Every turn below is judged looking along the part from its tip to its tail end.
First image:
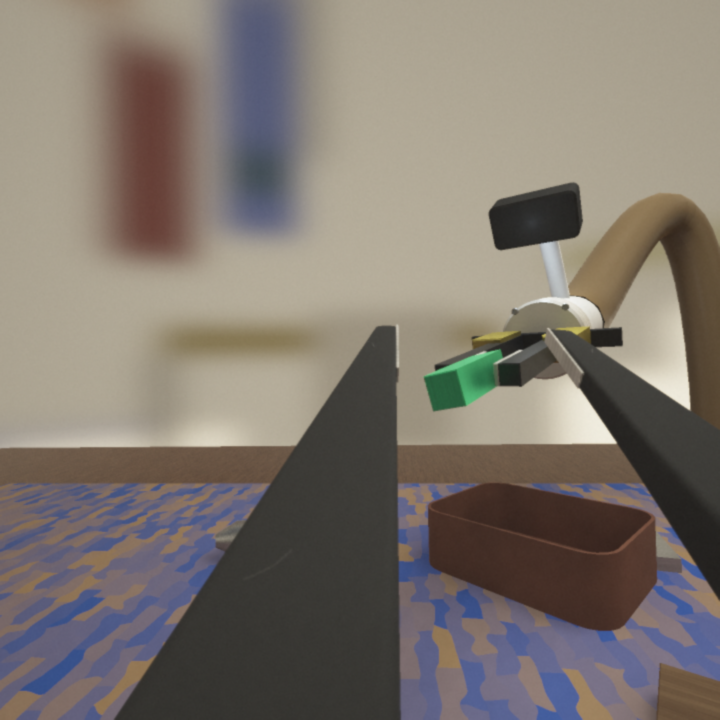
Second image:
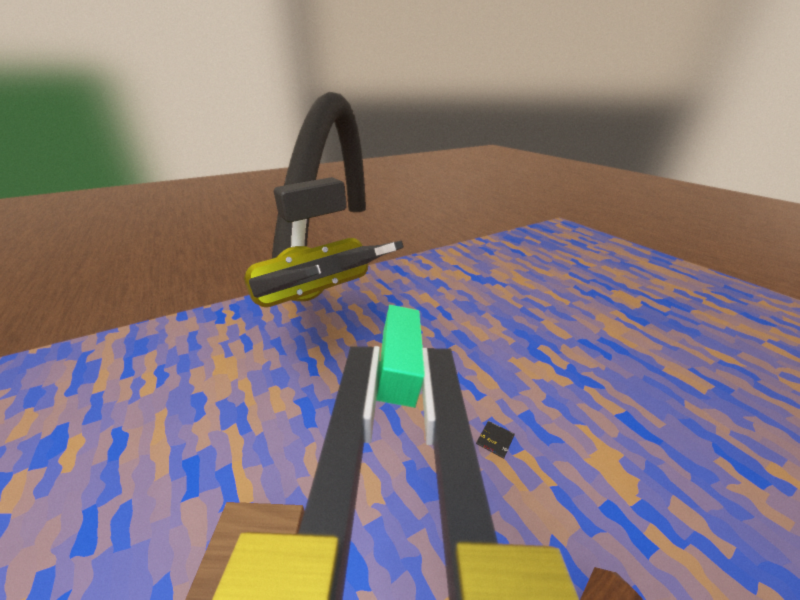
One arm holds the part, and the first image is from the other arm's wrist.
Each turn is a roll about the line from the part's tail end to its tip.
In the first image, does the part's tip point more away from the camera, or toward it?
Toward
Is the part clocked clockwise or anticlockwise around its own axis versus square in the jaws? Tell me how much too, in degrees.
11° anticlockwise
